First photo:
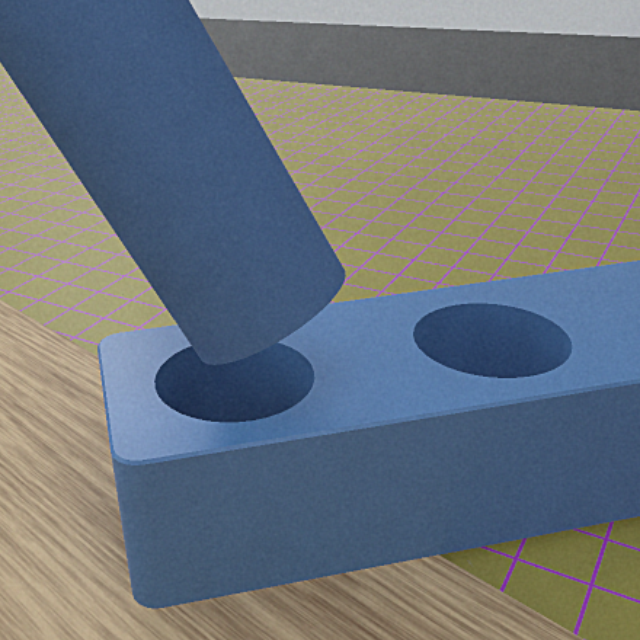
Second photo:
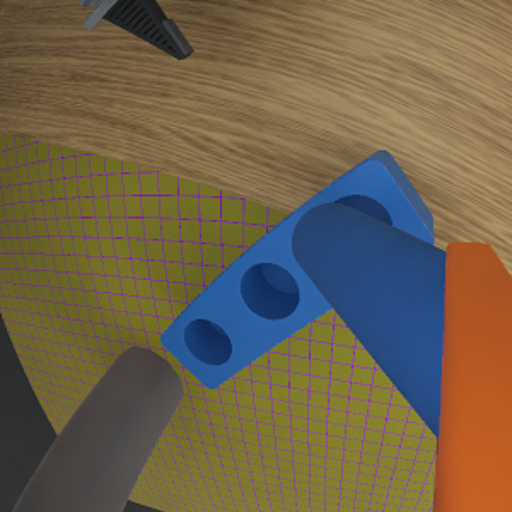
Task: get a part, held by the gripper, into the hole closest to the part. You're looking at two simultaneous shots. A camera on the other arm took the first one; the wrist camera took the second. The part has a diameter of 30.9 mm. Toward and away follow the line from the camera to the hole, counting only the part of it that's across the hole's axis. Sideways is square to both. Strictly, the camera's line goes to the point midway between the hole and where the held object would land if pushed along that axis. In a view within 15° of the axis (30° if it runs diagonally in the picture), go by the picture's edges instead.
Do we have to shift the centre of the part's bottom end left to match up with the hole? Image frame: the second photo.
No

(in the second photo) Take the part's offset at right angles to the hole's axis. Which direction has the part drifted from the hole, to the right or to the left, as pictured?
It has drifted to the left.

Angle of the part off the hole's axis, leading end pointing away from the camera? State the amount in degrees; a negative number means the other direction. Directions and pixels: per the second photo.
20

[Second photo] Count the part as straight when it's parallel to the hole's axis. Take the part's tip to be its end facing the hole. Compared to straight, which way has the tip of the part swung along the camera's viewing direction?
Away from the camera

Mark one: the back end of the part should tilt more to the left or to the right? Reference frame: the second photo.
left

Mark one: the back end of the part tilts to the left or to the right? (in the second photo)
right

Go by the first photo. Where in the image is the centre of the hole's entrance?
[234, 376]

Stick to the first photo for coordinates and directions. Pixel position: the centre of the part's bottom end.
[270, 312]

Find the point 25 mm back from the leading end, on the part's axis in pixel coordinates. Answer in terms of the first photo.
[198, 196]

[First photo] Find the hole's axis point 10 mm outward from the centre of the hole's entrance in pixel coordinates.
[231, 331]

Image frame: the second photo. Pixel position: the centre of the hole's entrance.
[356, 229]

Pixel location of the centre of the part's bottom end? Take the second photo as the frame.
[329, 240]

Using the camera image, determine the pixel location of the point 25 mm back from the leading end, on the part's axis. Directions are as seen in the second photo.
[349, 256]

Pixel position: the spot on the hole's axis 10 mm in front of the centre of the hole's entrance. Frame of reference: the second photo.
[352, 237]

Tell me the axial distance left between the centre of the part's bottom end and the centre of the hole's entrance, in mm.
15.7

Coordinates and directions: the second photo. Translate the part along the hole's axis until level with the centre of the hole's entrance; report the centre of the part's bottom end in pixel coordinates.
[337, 228]

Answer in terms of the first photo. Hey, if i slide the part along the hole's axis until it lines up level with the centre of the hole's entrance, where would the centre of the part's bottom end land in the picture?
[272, 384]

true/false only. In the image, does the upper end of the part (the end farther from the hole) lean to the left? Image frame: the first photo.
true
